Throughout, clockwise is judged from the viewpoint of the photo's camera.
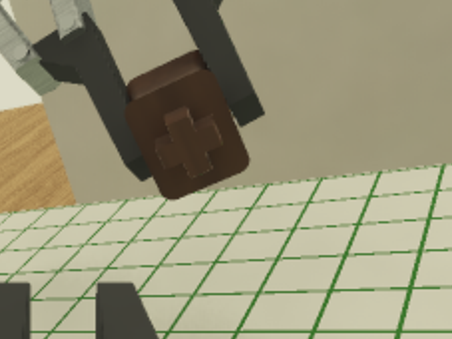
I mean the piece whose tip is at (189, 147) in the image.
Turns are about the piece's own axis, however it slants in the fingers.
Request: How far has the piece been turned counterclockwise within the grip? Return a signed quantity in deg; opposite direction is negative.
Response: -6
